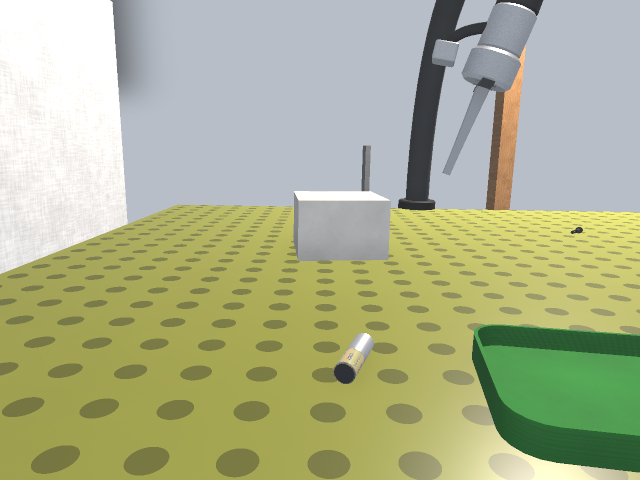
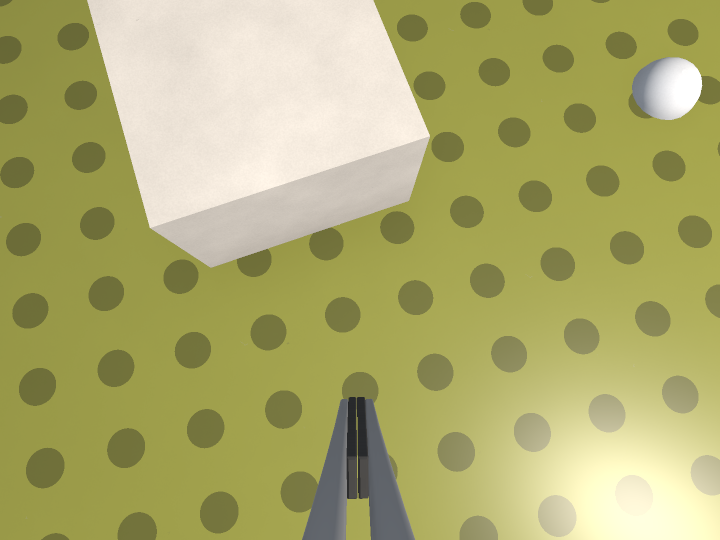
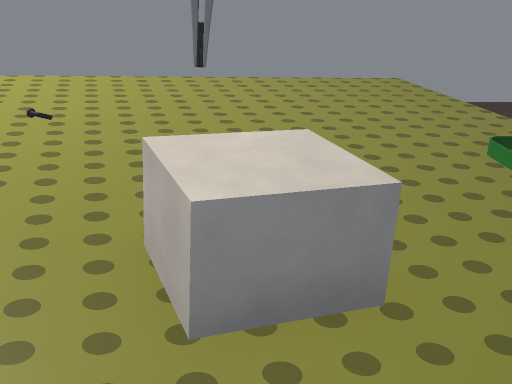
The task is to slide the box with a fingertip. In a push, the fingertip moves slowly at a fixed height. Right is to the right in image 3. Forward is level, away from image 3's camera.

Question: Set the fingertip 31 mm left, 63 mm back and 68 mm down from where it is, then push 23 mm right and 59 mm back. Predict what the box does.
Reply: It slides, and turns counterclockwise by about 10° (seen from above).
